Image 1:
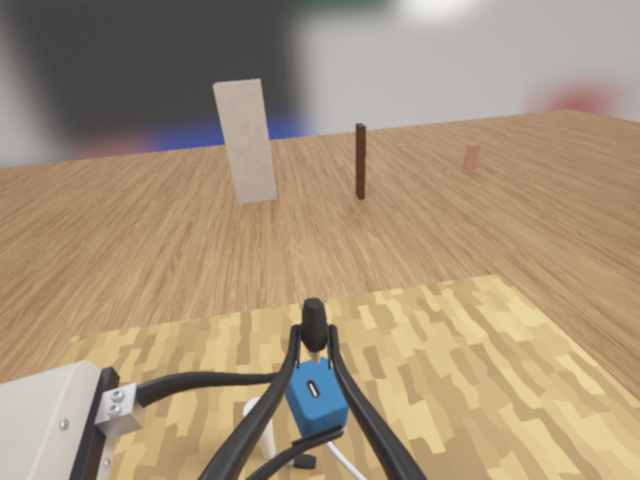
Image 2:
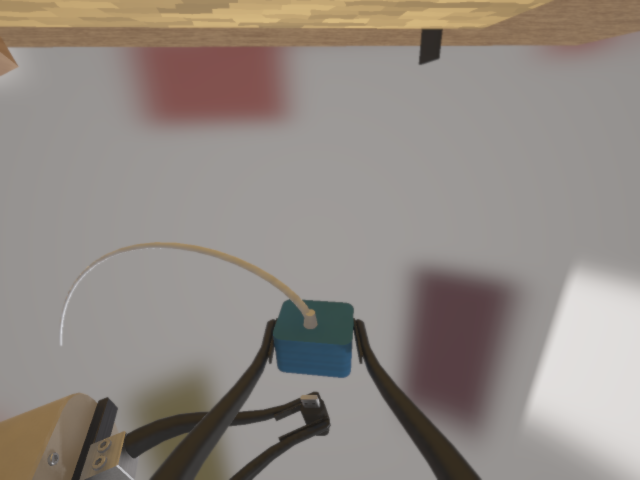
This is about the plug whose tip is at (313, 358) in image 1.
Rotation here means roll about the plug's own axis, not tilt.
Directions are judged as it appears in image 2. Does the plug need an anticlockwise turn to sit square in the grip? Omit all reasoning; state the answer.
yes
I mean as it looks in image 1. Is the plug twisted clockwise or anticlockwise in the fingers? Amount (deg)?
26° anticlockwise
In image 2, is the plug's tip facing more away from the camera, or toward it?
toward
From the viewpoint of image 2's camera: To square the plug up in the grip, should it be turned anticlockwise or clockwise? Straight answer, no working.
anticlockwise
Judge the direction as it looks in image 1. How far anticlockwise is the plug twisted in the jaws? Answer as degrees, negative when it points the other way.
26
